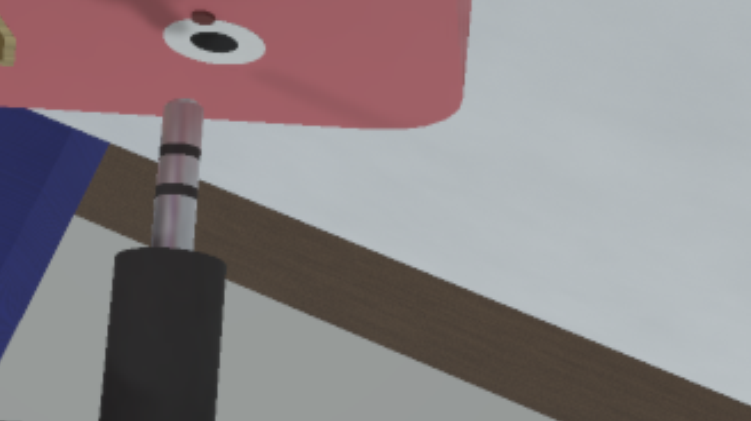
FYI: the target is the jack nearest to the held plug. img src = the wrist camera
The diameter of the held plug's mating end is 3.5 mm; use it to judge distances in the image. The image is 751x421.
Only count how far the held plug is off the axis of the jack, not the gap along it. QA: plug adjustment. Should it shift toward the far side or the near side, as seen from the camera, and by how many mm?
Near side, 1 mm
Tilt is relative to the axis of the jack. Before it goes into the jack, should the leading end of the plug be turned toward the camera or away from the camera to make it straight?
away
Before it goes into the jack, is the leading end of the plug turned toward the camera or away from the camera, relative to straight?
toward
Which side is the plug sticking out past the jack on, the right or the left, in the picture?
left
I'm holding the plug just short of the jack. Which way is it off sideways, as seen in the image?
Left.
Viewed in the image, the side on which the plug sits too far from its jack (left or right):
Left
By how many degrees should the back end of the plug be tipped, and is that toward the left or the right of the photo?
4°, toward the left.
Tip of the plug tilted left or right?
Left
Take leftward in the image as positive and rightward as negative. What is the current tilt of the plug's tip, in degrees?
4°
